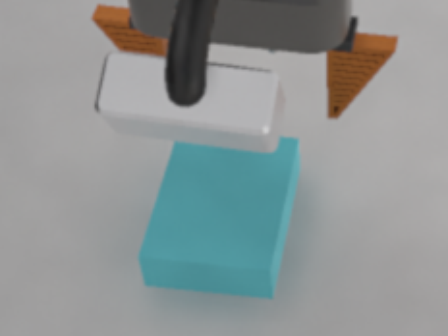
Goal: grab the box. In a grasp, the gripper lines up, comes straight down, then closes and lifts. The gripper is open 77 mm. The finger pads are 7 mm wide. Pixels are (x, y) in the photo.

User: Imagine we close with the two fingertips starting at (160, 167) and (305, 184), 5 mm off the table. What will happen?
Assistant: It's held firmly, and lifts cleanly.
